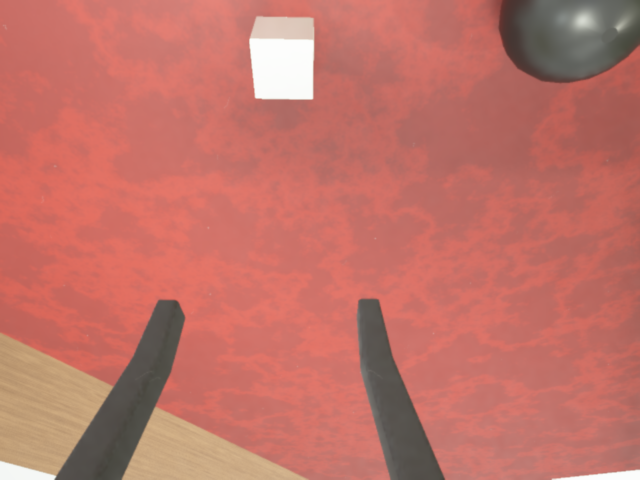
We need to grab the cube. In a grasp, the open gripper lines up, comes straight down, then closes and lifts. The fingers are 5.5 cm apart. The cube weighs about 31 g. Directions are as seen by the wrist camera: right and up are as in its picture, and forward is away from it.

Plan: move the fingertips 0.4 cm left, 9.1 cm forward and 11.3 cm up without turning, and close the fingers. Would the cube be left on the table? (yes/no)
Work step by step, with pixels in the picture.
Open fingertips: (232, 70) and (335, 69)
Their height above the table: 3.6 cm
Way in: clear.
Between the pads: nothing. They close 0.3 cm short of it.
Answer: yes
